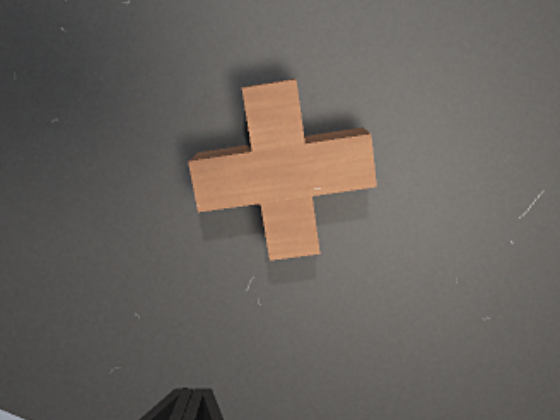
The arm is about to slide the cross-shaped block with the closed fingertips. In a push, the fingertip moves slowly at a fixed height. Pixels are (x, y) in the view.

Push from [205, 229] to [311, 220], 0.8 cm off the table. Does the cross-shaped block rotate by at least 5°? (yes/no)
yes
